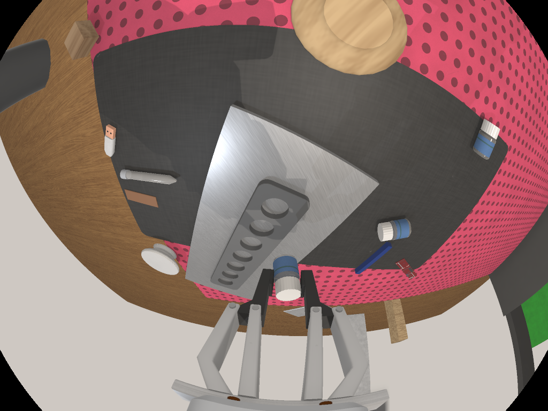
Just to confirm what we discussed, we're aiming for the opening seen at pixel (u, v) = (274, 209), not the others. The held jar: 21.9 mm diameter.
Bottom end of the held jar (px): (284, 260)
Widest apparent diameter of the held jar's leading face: 19 px
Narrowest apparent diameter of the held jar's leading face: 12 px
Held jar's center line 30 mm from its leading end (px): (288, 288)
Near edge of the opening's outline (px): (275, 198)
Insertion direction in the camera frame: [0.07, -0.66, 0.74]
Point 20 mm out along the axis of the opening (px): (273, 225)
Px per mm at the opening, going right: 1.1
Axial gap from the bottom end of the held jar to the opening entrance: 0.0347 m
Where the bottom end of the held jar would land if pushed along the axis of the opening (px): (285, 231)
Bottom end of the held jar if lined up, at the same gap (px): (271, 238)
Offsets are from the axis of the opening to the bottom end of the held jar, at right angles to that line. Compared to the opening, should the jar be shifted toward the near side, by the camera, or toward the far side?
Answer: Toward the near side, 30.8 mm.
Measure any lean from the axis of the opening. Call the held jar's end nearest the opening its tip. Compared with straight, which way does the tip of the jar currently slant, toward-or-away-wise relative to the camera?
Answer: Away from the camera
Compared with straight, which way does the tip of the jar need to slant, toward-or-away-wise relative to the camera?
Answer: Toward the camera
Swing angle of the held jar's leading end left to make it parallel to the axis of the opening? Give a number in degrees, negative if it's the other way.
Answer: -7
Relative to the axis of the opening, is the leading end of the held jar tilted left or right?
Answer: Left
